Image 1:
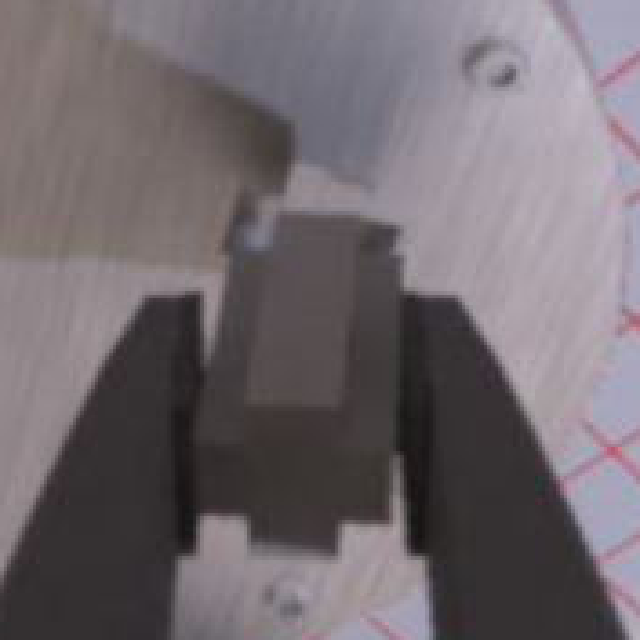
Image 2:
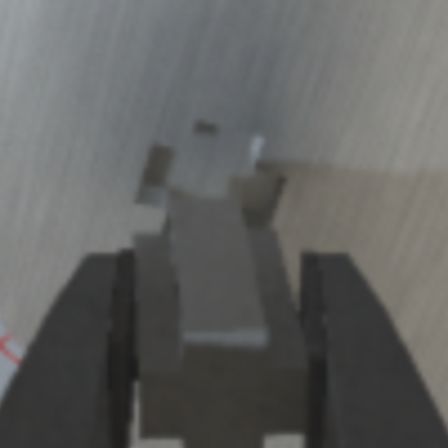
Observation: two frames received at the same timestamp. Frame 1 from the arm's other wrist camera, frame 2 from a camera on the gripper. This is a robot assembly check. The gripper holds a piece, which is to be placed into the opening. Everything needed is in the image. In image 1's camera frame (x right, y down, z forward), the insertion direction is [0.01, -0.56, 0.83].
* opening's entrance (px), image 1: (310, 240)
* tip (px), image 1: (317, 285)
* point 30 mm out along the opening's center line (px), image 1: (307, 415)
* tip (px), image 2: (204, 260)
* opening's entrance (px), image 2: (210, 190)
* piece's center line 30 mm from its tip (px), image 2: (224, 401)
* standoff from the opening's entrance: 13.2 mm
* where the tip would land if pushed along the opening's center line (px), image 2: (204, 212)
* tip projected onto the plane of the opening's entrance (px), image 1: (318, 215)
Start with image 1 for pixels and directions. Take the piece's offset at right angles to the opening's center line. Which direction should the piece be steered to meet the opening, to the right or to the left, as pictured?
It should be steered to the left.
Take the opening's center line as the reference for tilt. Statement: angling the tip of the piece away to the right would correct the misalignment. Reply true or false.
false
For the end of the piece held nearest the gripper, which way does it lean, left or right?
left
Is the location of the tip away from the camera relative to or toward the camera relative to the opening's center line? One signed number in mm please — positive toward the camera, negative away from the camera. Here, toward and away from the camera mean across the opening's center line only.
3.2
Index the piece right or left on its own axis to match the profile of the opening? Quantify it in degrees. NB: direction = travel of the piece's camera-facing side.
right, 16°
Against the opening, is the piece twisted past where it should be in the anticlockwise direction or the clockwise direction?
anticlockwise
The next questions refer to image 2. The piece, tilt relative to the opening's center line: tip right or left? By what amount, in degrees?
left, 4°
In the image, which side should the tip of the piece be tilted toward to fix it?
Right
